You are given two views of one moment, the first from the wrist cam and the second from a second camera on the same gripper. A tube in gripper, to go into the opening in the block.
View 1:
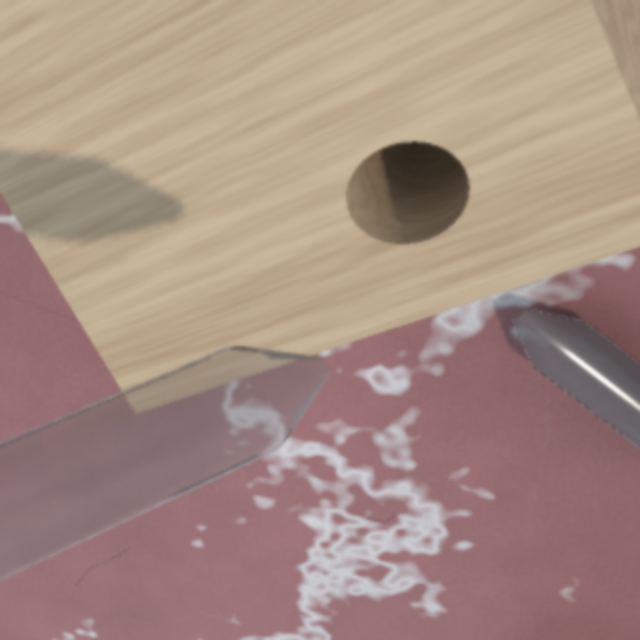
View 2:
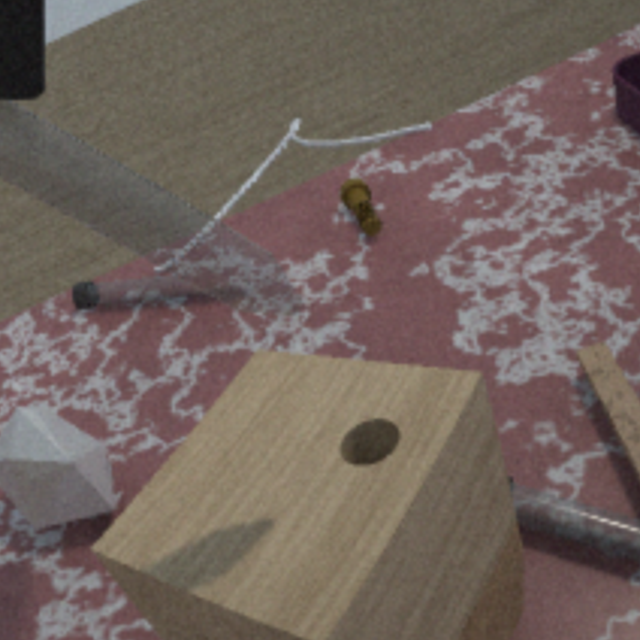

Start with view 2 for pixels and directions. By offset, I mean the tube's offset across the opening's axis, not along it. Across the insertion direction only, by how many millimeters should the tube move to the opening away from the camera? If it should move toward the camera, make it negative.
+2 mm
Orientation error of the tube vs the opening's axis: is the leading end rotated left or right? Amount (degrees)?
Right, 31°
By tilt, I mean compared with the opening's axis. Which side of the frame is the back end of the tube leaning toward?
Left
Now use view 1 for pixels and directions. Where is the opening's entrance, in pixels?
x=406, y=194
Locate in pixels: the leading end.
x=316, y=369
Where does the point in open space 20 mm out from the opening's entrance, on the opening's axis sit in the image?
x=378, y=279
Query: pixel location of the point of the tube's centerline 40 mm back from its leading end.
x=14, y=504
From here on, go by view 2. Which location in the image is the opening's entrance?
x=369, y=441
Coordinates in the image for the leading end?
x=298, y=308
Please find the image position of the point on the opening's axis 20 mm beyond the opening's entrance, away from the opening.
x=340, y=369
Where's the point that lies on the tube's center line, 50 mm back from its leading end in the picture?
x=50, y=164
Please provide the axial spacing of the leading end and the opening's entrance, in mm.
37 mm
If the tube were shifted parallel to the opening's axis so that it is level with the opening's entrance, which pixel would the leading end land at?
x=359, y=452
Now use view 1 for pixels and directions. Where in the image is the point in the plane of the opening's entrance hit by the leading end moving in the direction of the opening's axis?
x=377, y=199
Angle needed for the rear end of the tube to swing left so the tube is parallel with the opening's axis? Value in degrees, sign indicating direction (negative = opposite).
-31
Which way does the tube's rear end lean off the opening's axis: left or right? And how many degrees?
Left, 31°
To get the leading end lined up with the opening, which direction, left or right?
Right
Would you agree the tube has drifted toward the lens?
No
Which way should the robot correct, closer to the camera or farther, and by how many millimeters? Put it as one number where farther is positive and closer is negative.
-1 mm
